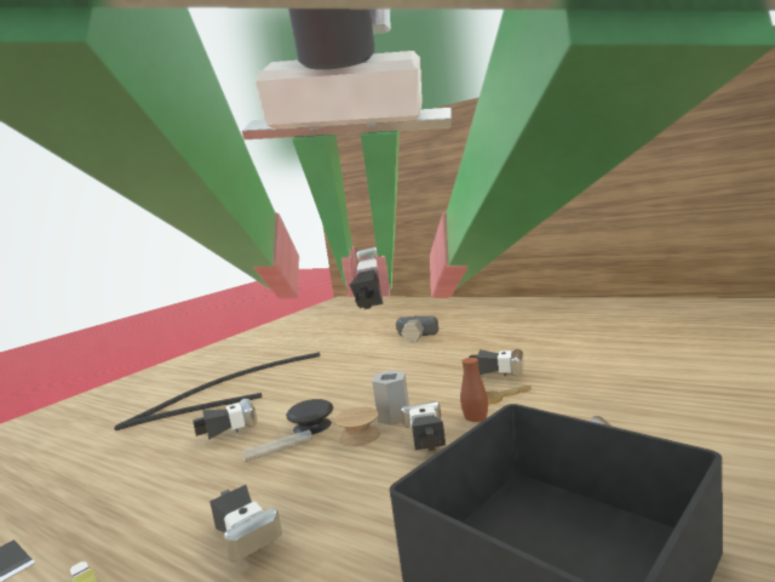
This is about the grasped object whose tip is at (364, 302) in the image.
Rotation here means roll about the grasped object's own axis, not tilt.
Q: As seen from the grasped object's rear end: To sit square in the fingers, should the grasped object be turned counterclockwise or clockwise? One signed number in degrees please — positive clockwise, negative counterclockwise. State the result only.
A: -12.4
